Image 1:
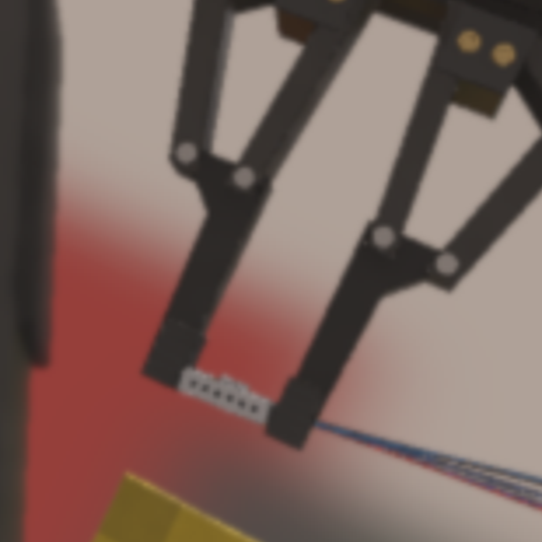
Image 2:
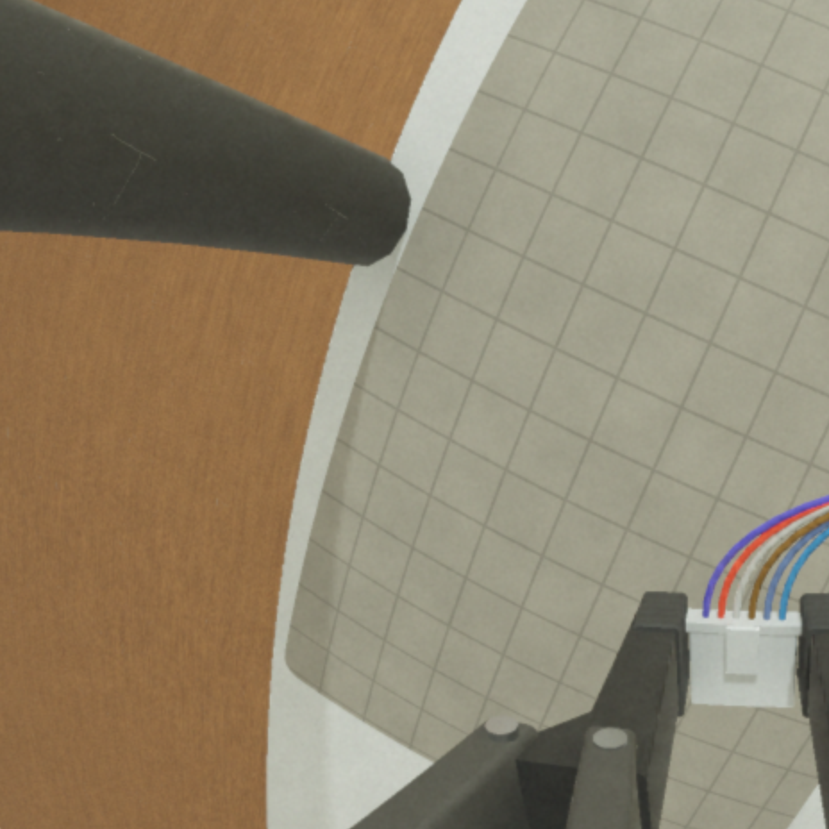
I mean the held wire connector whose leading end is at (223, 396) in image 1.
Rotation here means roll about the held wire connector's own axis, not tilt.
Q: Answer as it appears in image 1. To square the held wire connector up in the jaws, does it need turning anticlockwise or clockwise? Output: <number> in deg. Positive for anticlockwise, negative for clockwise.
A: -3.0

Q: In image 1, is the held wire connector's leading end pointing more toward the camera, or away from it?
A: Toward

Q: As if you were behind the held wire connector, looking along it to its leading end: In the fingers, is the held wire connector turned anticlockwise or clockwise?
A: Clockwise

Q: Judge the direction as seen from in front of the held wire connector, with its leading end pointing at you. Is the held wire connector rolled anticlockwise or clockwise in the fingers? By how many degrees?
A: 3.0 degrees anticlockwise

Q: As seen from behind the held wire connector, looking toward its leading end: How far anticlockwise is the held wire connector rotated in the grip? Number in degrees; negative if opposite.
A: -3.0
